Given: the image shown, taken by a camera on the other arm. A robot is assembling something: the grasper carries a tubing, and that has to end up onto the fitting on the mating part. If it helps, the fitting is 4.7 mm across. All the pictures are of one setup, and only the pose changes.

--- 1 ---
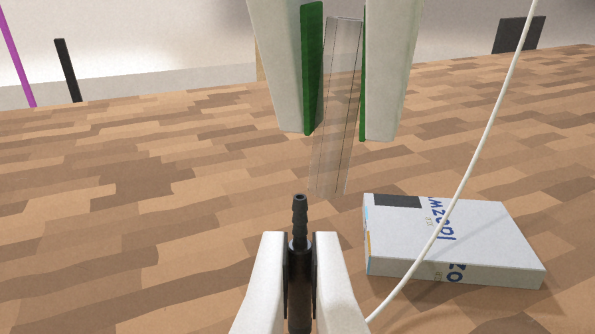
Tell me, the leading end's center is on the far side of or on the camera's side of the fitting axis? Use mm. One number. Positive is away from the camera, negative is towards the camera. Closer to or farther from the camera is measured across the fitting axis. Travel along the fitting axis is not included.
-7
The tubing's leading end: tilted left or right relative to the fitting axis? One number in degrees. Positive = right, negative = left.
-5
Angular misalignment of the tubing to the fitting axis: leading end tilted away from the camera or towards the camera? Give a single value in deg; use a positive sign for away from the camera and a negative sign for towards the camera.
-1
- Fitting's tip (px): x=300, y=196
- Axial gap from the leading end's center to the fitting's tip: 7 mm

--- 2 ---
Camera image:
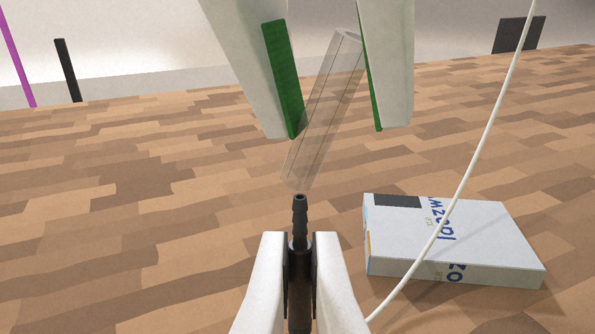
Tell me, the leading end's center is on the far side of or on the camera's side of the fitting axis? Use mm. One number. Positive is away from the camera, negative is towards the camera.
0
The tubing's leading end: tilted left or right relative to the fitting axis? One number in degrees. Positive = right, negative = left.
-19
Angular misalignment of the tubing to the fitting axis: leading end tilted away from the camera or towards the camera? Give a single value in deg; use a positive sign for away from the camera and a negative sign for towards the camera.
7
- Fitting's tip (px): x=300, y=196
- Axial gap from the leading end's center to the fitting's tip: 5 mm

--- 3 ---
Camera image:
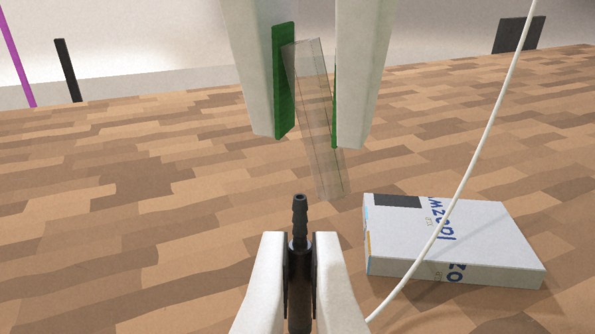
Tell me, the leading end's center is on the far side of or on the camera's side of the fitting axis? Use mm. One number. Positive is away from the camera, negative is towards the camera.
-1
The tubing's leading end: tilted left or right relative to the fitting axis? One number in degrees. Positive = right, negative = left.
14
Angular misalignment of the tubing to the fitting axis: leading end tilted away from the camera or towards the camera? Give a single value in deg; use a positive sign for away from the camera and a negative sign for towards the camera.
-4
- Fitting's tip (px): x=300, y=196
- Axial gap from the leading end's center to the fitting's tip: 2 mm

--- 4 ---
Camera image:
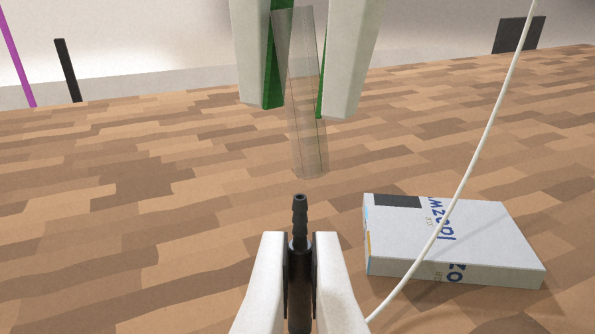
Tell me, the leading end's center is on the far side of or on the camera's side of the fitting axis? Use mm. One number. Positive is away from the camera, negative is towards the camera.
-1
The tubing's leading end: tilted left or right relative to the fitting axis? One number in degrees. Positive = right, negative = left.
8
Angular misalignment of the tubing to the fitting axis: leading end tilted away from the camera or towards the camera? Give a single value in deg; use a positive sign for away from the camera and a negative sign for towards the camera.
-2
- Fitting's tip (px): x=300, y=196
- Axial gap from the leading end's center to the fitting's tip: 9 mm

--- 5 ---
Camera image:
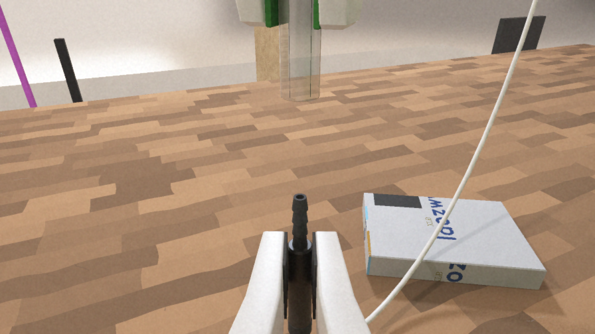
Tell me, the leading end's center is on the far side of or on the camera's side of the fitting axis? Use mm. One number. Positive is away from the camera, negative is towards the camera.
0
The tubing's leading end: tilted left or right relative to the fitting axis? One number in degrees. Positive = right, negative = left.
0
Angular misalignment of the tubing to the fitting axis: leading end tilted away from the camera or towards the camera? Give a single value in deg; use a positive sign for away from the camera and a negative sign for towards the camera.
0
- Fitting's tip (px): x=300, y=196
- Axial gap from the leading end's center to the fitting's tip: 29 mm

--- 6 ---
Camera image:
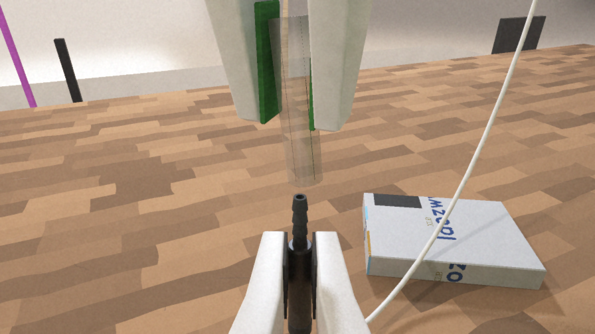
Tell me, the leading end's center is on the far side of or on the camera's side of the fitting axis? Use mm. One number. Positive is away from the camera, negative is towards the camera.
-2
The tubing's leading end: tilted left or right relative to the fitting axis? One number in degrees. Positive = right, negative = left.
6
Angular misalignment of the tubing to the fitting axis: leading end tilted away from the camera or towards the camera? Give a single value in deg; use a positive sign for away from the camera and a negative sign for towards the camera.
-4
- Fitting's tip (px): x=300, y=196
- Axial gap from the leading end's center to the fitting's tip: 7 mm
